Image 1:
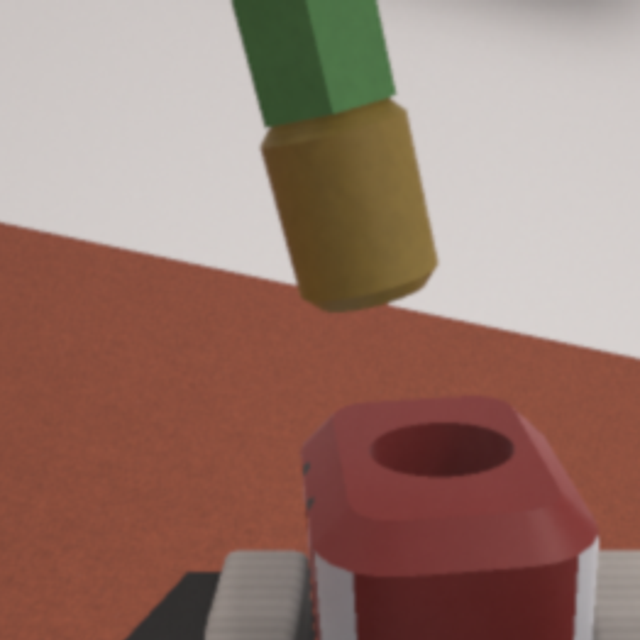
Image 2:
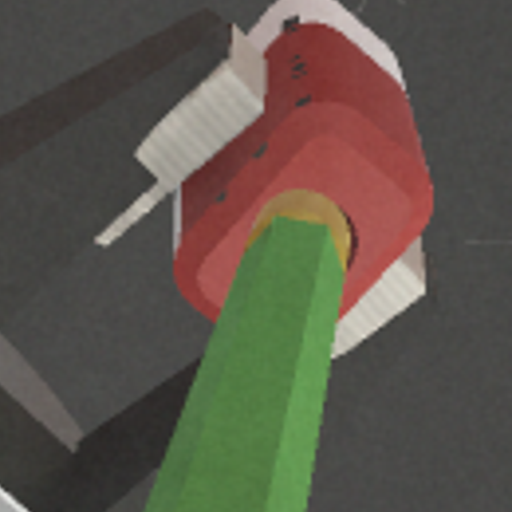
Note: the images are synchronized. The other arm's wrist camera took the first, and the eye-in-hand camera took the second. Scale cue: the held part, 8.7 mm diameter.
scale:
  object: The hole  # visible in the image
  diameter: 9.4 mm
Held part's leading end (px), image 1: (373, 294)
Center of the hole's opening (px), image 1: (441, 448)
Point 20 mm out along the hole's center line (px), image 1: (437, 105)
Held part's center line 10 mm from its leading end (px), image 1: (331, 120)
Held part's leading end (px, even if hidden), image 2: (301, 237)
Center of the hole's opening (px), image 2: (308, 244)
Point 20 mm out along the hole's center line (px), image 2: (320, 336)
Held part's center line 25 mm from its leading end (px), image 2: (281, 309)
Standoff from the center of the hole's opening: 9 mm
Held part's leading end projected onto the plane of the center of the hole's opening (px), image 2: (296, 198)
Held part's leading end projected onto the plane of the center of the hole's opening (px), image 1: (379, 437)
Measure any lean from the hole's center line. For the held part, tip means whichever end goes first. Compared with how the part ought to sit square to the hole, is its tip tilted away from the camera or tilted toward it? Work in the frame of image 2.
Away from the camera
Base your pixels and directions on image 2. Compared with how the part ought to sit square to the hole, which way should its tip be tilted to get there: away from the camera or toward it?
Toward it
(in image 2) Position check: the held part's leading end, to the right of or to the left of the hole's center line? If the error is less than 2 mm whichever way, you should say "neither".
neither
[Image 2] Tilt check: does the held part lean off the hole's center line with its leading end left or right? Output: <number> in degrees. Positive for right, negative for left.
5
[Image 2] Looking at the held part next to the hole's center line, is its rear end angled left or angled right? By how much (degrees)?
Left, 5°
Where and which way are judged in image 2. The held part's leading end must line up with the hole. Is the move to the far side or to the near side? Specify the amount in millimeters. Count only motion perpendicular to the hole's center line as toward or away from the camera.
Far side, 5 mm
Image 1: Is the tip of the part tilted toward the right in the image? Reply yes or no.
yes
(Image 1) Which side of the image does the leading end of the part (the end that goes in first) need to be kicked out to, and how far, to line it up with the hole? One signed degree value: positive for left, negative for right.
11°
